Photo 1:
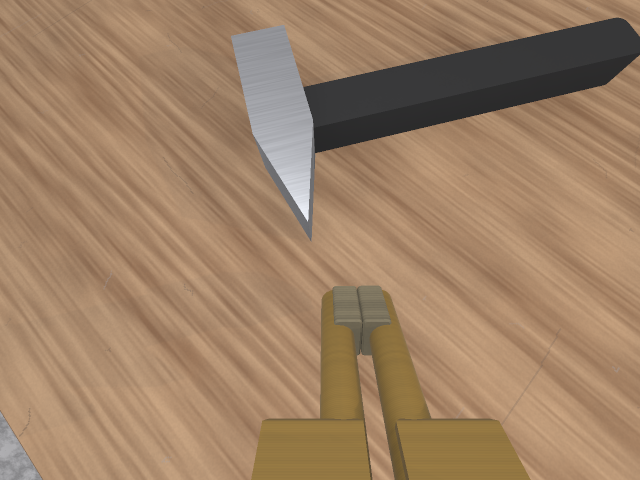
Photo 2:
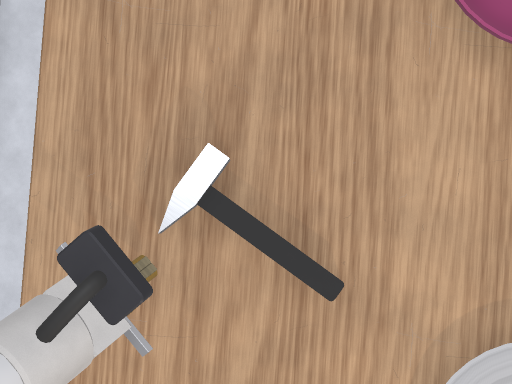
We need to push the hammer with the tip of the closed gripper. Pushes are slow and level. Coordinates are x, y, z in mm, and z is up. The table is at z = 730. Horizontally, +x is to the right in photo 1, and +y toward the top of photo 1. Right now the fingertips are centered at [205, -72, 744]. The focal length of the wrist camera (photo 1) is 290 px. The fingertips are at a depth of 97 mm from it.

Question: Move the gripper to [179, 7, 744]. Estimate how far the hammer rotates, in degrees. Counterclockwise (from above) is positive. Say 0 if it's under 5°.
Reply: -26
